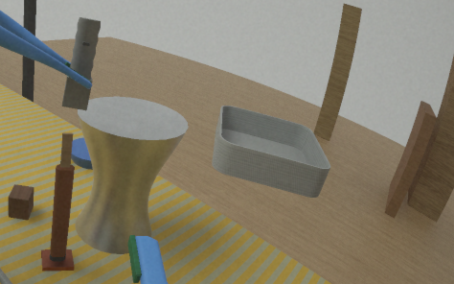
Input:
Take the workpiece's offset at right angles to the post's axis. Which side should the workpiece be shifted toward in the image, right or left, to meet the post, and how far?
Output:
Left, 2.9 mm
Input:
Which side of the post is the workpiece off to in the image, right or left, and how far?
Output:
Right, 2.9 mm
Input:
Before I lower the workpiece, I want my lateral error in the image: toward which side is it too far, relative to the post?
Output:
The right.
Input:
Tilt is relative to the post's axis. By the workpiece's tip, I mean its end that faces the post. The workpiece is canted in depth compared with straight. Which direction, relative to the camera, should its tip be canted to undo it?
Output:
Away from the camera
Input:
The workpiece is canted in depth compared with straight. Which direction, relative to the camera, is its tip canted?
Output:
Toward the camera
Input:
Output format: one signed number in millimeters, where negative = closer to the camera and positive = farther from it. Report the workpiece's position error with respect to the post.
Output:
10.1
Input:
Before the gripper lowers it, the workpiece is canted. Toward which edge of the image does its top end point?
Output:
Right
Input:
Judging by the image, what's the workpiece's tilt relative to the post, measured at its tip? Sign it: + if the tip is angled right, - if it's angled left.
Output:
-6°
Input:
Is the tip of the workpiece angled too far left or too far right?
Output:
Too far left
